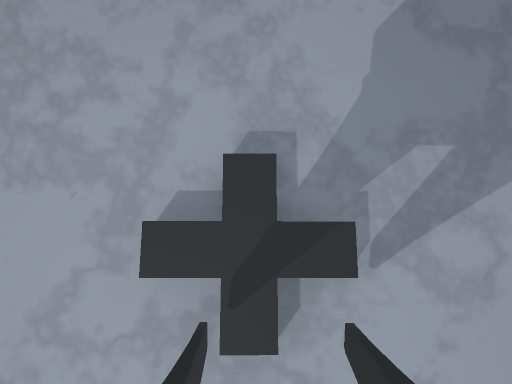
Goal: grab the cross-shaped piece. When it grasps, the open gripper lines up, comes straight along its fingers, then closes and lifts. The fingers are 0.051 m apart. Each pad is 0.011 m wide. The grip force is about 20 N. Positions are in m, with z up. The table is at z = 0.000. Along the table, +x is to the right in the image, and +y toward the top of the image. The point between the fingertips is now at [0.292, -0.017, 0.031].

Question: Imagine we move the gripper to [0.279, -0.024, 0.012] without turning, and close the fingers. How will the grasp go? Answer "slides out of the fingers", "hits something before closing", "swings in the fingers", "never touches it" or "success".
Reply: success

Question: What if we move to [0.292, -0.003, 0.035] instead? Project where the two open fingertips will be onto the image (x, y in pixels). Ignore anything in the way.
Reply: [207, 295] and [345, 296]
